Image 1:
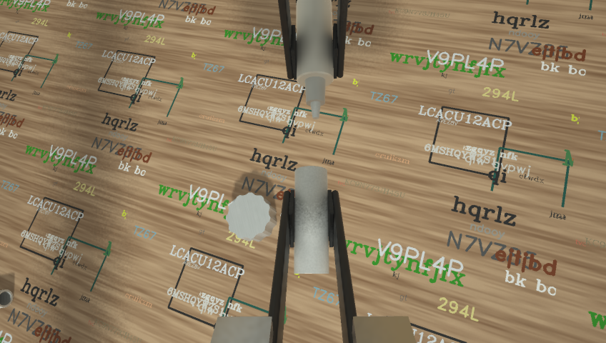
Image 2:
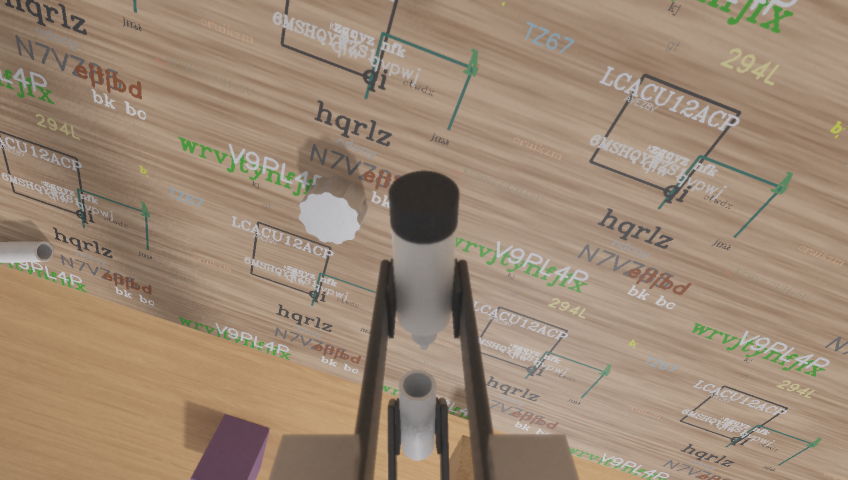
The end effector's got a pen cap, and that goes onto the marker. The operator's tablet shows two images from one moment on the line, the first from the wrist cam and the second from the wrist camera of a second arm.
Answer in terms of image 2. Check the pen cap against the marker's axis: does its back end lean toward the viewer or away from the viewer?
toward
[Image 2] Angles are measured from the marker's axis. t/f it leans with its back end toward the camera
true
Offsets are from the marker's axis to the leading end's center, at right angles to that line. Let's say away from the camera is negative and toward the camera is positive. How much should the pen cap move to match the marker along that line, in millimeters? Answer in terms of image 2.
-1 mm
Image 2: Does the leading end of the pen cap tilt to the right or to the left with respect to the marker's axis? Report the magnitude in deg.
0 degrees
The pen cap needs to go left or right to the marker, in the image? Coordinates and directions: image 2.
Right
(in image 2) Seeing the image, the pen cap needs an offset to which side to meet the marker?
The right
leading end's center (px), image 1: (311, 170)
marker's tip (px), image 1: (315, 118)
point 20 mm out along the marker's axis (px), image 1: (316, 161)
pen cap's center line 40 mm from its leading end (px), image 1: (311, 264)
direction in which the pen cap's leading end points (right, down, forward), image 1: [0.00, -0.96, 0.28]
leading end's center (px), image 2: (417, 384)
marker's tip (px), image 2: (424, 346)
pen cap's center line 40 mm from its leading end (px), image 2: (417, 440)
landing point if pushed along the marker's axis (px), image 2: (416, 348)
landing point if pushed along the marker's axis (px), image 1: (310, 117)
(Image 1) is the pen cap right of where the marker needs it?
no
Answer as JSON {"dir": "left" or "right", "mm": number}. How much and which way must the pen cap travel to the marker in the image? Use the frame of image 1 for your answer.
{"dir": "right", "mm": 2}
